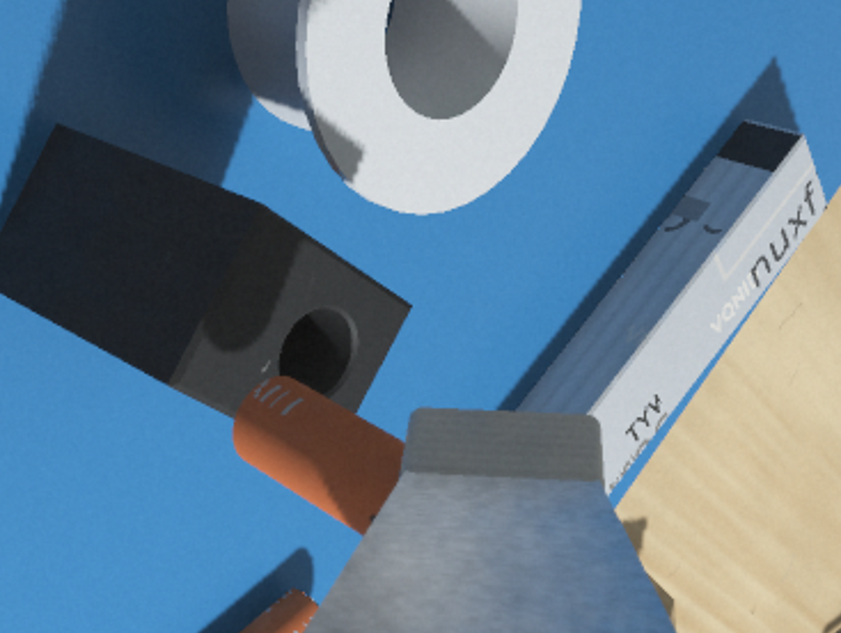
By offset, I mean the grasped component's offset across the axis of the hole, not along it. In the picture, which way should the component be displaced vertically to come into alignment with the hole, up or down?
Up
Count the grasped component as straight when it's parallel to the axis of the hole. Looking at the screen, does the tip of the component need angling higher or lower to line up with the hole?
Lower
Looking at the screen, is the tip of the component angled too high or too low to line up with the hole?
Too high
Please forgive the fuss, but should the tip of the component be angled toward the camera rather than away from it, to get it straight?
No
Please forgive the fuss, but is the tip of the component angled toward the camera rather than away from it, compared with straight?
Yes
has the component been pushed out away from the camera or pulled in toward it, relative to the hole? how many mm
pulled in toward the camera, 13.4 mm
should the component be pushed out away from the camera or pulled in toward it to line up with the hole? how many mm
pushed out away from the camera, 13.4 mm
